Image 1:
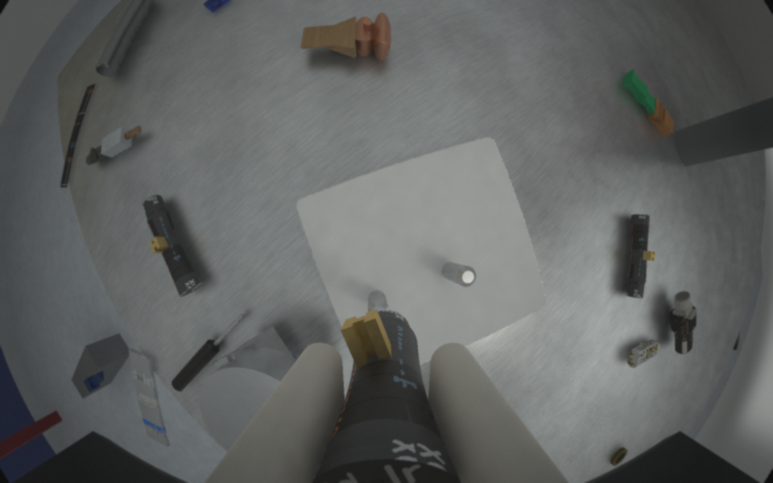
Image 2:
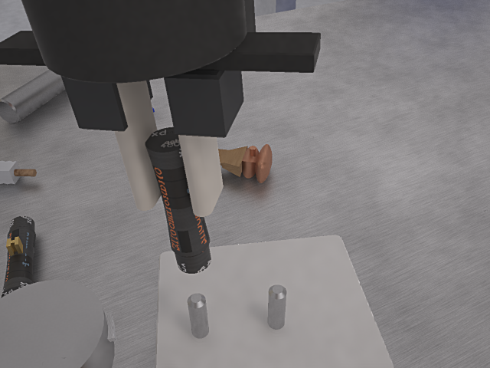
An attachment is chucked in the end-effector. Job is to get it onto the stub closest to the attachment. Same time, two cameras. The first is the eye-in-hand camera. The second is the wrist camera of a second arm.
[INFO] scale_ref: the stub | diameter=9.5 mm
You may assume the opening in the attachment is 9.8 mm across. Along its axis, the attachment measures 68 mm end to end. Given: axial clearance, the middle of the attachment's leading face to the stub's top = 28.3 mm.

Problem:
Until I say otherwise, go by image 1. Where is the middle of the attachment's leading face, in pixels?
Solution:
(386, 333)
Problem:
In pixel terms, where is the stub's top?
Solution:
(378, 312)
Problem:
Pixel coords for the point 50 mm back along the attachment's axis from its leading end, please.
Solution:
(386, 425)
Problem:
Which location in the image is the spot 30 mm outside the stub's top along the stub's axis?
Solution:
(382, 334)
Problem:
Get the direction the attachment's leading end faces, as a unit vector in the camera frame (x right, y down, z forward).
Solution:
[0.00, 0.00, 1.00]
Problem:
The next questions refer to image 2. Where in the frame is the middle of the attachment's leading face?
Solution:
(194, 261)
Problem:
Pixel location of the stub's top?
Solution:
(196, 298)
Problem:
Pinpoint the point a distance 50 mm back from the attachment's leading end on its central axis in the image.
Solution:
(176, 176)
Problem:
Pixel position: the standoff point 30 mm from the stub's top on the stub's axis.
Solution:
(190, 258)
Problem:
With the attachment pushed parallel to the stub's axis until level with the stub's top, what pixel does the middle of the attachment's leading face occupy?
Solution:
(199, 298)
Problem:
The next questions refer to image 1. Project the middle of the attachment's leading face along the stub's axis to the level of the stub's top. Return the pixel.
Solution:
(382, 312)
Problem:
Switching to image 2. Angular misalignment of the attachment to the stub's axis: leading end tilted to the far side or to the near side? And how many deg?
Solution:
Near side, 1°
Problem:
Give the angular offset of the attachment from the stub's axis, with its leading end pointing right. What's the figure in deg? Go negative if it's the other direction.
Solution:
3
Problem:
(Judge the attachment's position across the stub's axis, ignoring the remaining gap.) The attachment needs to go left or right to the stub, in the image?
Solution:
Left
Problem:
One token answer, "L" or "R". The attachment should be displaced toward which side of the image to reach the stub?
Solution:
L
